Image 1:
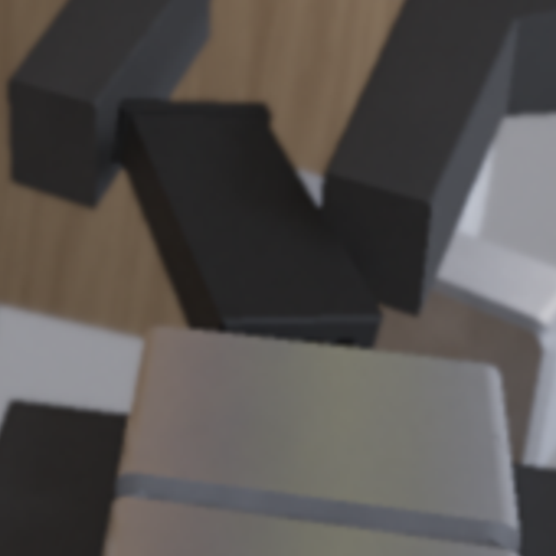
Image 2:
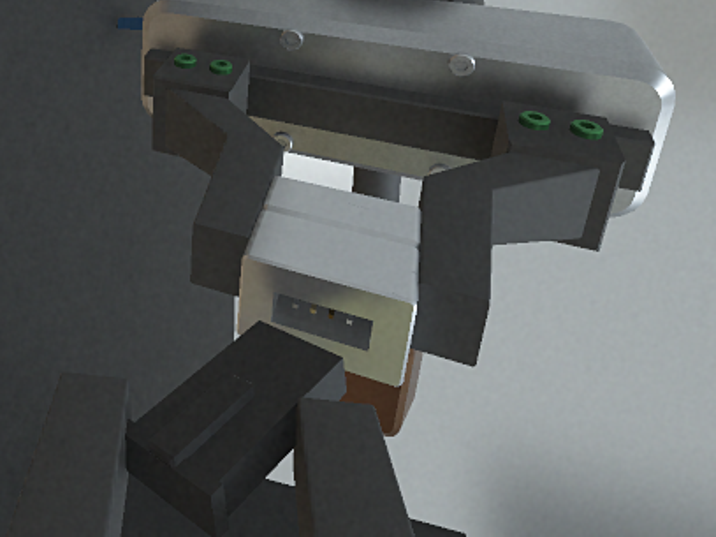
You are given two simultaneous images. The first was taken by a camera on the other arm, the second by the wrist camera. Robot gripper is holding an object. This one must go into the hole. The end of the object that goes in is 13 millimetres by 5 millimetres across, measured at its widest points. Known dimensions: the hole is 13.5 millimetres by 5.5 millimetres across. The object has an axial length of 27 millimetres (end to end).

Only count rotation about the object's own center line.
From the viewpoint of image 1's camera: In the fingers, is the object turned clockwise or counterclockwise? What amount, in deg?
10 degrees clockwise

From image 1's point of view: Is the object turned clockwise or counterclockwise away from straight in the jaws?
clockwise

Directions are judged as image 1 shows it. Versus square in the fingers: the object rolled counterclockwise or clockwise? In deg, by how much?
10 degrees clockwise
